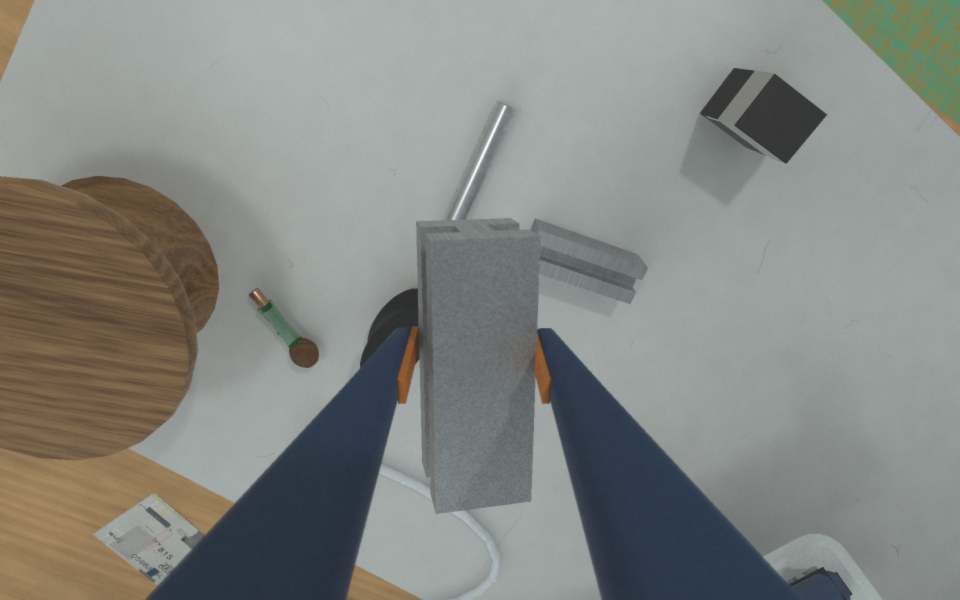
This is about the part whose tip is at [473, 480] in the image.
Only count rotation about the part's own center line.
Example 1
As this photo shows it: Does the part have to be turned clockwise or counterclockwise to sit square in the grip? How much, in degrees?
12.4° clockwise

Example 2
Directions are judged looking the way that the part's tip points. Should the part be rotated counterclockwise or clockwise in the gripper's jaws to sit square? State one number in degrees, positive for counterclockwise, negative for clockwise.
-12.4

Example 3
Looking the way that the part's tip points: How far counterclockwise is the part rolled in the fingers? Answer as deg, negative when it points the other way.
12.4

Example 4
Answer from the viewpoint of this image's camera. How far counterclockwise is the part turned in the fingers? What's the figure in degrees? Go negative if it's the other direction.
12.4
